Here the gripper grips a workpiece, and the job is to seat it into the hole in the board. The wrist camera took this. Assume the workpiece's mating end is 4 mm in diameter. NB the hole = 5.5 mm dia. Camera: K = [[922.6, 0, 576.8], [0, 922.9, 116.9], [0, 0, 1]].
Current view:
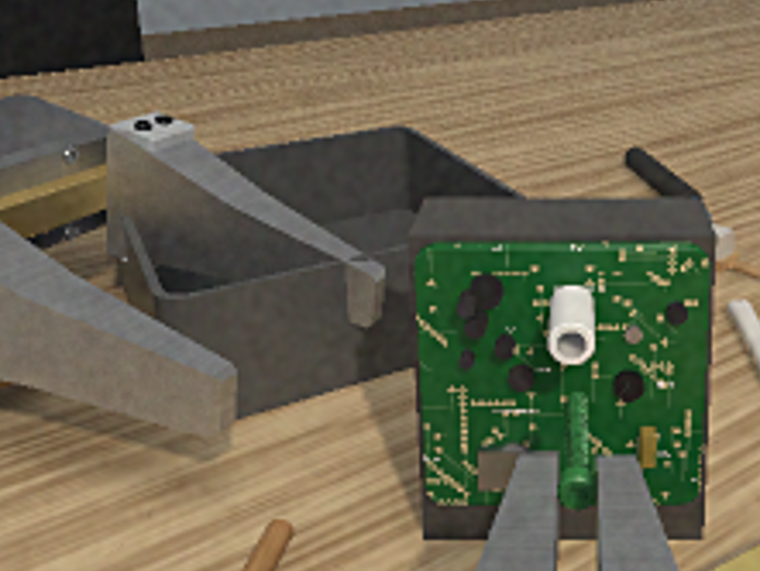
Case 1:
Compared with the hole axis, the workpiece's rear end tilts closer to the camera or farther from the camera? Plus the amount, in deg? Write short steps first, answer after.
Leading end at [577, 401]
20 mm back along its center line: [577, 476]
If it were straight, that would be at [577, 472]
The difference has a component of 4.0 px farther from the camera
At about 5.47 px/mm, that's 4.0 / 5.47 = 0.7 mm
Its rear end leans asin(0.7 / 20) = 2° that way, so its leading end points closer to the camera
Answer: farther, 2°
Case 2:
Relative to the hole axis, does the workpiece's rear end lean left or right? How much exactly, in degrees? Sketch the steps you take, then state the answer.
Leading end at [577, 401]
20 mm back along its center line: [577, 476]
If it were straight, that would be at [577, 472]
The difference has a component of 0.1 px right
At about 6.34 px/mm, that's 0.1 / 6.34 = 0.0 mm
Its rear end leans asin(0.0 / 20) = 0° that way
Answer: 0°
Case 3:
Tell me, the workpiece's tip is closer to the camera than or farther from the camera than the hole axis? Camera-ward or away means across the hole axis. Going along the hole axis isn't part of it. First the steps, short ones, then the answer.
Leading end at [577, 401], hole at [571, 345]
Gap along the axis ≈ 6.6 mm
Pushed straight in, it lands at [577, 381]
Its miss has a component of 36.5 px farther from the camera
Scale that way ≈ 4.85 px/mm
Offset = 36.5 / 4.85 = 7.5 mm
Answer: farther
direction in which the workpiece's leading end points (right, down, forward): [0.00, -0.30, 0.95]
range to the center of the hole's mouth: 17.4 cm
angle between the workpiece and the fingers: 2°
